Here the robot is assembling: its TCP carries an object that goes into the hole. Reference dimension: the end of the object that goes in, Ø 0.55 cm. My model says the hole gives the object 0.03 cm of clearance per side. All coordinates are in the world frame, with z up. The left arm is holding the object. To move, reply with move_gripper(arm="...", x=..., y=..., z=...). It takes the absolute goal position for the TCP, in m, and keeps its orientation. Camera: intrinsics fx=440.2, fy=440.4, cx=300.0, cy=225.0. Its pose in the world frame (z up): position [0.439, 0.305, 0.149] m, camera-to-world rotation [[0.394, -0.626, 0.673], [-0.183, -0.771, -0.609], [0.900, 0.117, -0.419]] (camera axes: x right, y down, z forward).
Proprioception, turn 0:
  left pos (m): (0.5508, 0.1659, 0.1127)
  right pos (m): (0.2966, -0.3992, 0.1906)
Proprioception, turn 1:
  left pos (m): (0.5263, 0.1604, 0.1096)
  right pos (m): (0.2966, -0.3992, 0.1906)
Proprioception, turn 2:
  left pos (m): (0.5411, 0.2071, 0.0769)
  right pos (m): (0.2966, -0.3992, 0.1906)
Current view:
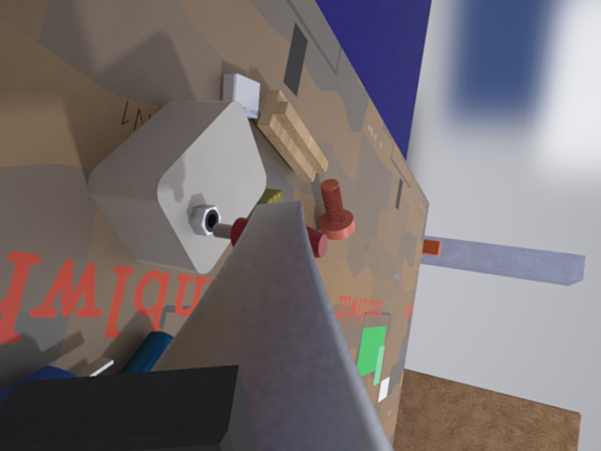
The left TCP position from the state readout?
(0.5411, 0.2071, 0.0769)

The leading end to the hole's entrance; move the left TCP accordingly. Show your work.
Now at (0.5411, 0.2071, 0.0769)
Move by (0.0082, -0.0033, -0.0081)
x: 0.5411 + 0.0082 = 0.5493
y: 0.2071 - 0.0033 = 0.2038
z: 0.0769 - 0.0081 = 0.0688
=> move_gripper(arm="left", x=0.5493, y=0.2038, z=0.0688)

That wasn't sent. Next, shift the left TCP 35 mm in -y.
move_gripper(arm="left", x=0.5411, y=0.1721, z=0.0769)

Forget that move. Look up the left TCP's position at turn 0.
(0.5508, 0.1659, 0.1127)
